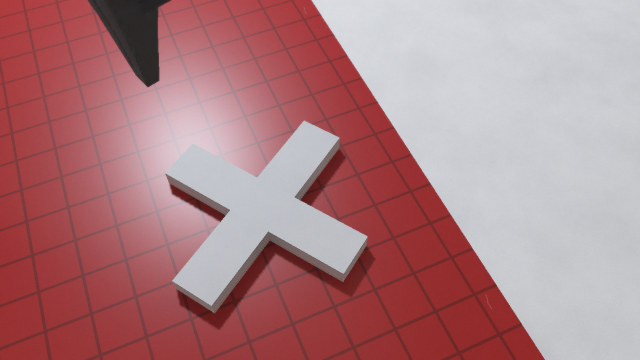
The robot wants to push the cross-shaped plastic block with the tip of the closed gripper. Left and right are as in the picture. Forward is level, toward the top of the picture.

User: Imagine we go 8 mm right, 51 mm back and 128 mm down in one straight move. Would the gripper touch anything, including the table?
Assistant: Yes
